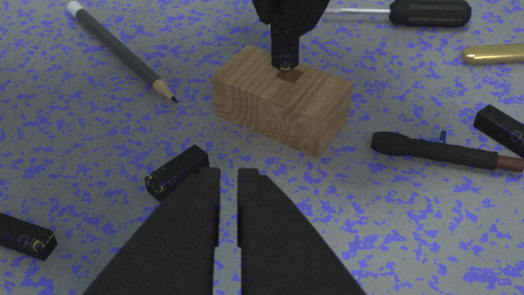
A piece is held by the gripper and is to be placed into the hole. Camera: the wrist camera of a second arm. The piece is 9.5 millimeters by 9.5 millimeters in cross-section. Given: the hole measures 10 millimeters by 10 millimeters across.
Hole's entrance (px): (289, 74)
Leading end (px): (285, 65)
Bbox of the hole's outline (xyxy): [274, 65, 304, 83]
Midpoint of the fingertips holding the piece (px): (285, 23)
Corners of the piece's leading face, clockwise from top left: (270, 65), (284, 56), (299, 64), (285, 74)
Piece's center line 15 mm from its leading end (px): (285, 37)
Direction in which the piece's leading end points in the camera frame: [0.04, 0.70, 0.71]
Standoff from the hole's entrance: 0.003 m
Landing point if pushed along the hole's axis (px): (285, 70)
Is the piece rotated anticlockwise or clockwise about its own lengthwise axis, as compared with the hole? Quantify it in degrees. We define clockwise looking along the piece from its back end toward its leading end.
Clockwise, 13°
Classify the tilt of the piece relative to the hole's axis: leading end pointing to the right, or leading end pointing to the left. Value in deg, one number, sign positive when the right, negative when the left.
1
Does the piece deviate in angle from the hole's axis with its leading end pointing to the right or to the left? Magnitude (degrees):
Right, 1°
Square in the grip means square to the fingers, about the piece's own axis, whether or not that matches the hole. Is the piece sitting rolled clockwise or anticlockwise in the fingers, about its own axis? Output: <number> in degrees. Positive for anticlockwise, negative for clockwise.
0
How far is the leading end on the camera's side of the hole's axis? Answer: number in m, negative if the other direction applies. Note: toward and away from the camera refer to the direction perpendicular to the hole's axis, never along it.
-0.003
